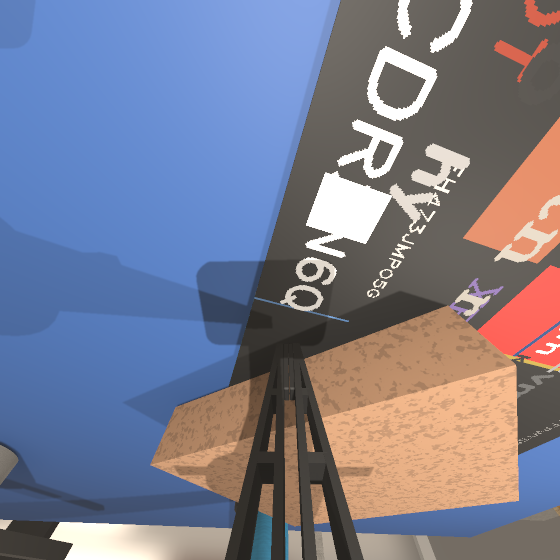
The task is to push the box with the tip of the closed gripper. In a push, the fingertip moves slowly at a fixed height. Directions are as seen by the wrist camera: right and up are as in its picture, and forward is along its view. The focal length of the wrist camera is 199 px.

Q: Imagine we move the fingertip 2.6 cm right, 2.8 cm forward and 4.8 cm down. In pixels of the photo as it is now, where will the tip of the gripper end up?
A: [325, 406]

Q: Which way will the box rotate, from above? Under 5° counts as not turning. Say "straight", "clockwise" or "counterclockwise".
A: straight
